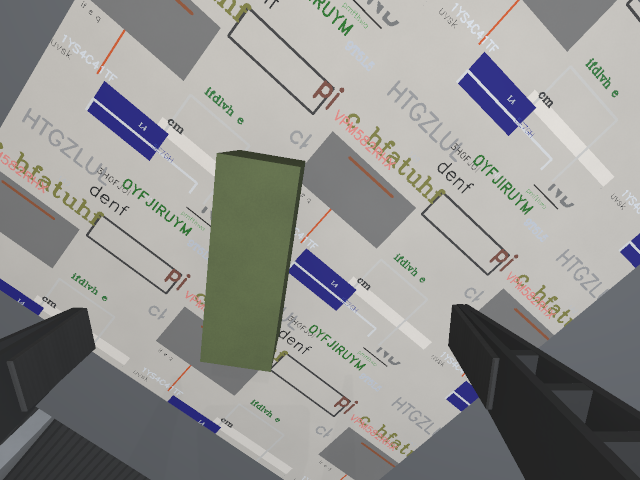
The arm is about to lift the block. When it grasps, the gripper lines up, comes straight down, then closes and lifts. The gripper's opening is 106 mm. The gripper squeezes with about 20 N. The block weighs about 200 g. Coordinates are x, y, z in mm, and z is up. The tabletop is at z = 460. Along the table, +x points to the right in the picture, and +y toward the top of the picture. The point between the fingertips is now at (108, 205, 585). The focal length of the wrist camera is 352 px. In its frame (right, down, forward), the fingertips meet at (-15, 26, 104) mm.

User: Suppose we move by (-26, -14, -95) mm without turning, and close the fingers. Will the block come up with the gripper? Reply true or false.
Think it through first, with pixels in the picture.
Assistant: Open fingertips: (157, 262) and (344, 260)
Their height above the table: 30 mm
Way in: clear.
The fingers overlap it by 18 mm from their tips.
Width at the pads: 42 mm
Once gripped, the pads press on it about 10° from head-on.
Weight: about 200 g
Center of mass: (254, 257), 1 mm horizontally from the middle of where it's gripped
The pads can hold that.
Answer: true

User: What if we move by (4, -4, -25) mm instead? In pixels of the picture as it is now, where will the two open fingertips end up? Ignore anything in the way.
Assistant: (147, 303) and (435, 300)

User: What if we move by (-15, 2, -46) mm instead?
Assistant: (124, 266) and (375, 264)

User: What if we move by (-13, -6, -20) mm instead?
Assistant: (94, 312) and (390, 309)

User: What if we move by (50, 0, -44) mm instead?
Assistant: (279, 274) and (536, 271)

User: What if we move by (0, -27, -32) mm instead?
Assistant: (154, 346) and (415, 345)

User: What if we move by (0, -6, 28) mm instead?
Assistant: (19, 415) and (488, 413)
